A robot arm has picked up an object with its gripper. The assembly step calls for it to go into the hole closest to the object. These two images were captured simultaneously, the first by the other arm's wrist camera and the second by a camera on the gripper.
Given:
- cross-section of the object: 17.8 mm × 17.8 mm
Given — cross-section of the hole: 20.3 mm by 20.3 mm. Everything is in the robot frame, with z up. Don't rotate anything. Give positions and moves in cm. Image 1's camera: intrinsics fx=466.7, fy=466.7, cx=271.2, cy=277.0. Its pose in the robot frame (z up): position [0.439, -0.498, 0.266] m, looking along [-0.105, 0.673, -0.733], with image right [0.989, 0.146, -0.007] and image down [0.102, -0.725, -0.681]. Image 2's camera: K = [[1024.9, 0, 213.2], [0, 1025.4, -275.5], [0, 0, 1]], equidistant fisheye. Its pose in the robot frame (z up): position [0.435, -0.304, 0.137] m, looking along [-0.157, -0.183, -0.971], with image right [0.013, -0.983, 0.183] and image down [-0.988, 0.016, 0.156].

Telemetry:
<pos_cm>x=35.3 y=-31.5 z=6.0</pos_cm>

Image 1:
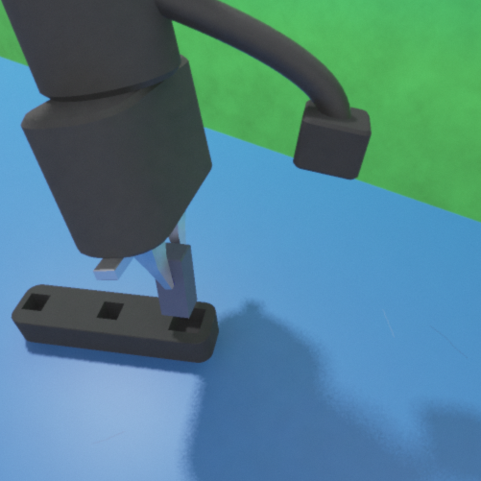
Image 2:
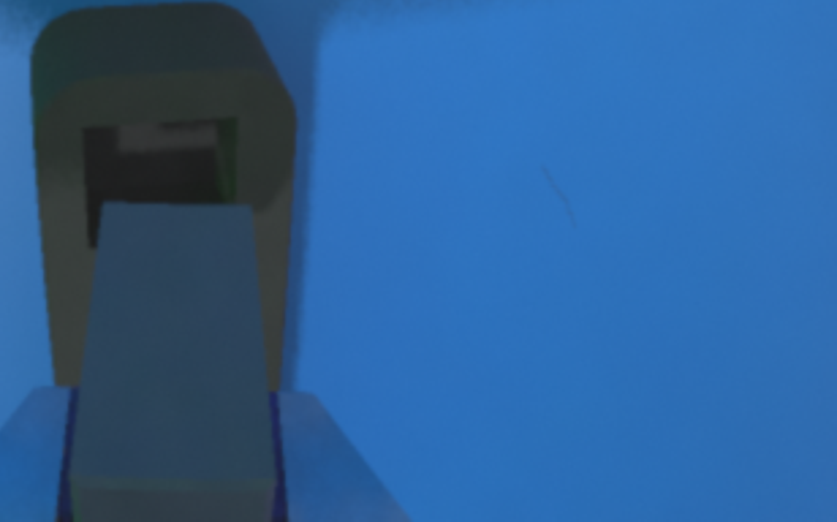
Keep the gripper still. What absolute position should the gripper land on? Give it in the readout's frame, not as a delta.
x=35.3 y=-31.5 z=6.0
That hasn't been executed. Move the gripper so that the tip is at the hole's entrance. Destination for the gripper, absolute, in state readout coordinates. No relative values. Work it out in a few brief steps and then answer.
Now at x=35.3 y=-31.5 z=6.0
Move by x=0.3 y=0.0 z=-1.2
x: 35.3 + 0.3 = 35.6
y: -31.5 + 0.0 = -31.5
z: 6.0 - 1.2 = 4.8
Answer: x=35.6 y=-31.5 z=4.8
